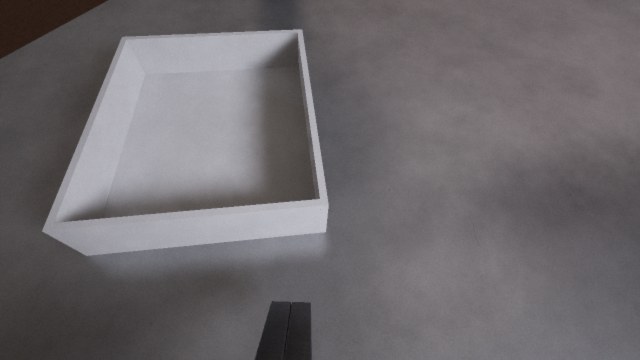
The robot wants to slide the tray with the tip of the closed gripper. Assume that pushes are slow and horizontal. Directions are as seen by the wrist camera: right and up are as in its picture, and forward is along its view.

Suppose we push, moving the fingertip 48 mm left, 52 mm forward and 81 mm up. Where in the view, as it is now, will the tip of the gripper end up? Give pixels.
[222, 145]

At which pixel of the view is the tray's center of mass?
[215, 130]

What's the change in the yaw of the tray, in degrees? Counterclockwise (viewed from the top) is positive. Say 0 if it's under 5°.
0

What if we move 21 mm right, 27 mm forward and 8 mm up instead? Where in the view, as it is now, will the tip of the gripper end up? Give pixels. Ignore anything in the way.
[333, 274]

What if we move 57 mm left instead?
[165, 311]

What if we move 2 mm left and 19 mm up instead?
[286, 269]
